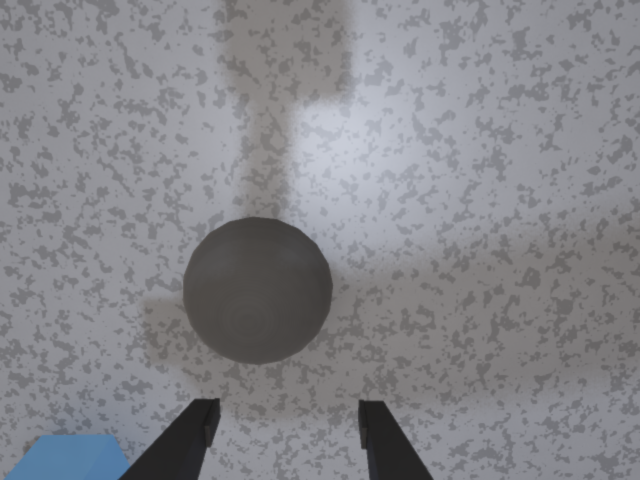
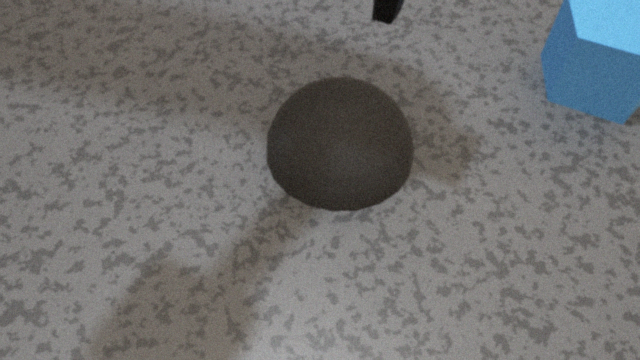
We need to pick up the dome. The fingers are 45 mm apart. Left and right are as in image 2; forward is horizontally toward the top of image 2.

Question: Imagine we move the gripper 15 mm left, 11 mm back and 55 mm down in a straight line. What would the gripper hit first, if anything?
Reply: The dome
